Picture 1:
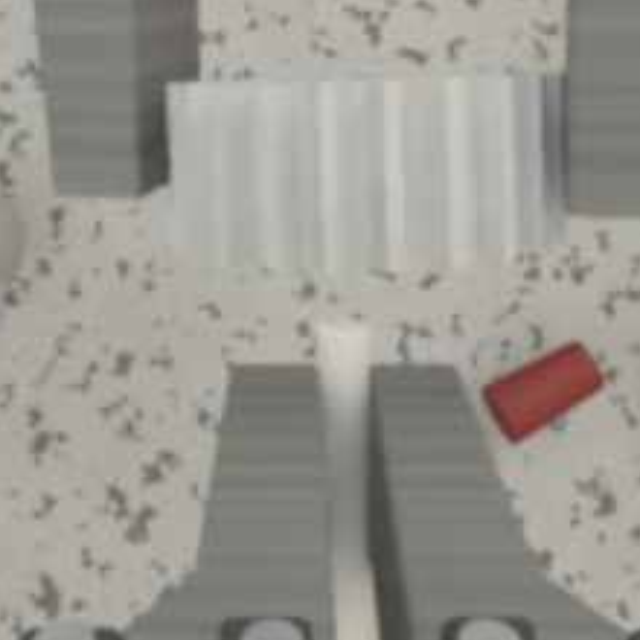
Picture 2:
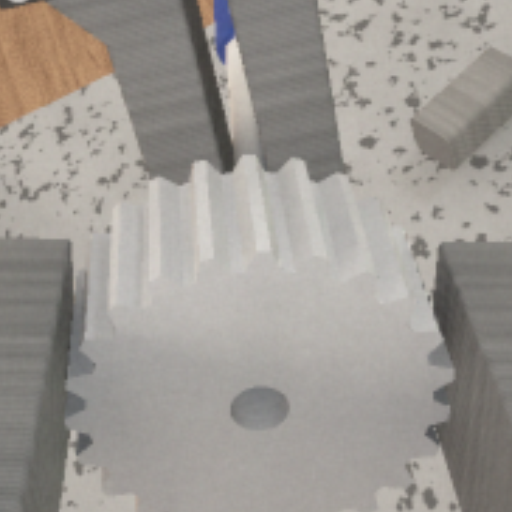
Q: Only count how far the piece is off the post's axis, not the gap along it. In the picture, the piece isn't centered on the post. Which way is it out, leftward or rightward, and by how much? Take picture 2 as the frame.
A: Leftward, 3 mm

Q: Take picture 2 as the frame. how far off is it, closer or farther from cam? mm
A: closer, 2 mm

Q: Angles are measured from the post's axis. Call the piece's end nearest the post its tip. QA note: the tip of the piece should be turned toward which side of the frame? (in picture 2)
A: Right

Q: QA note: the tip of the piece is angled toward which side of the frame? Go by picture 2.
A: Left
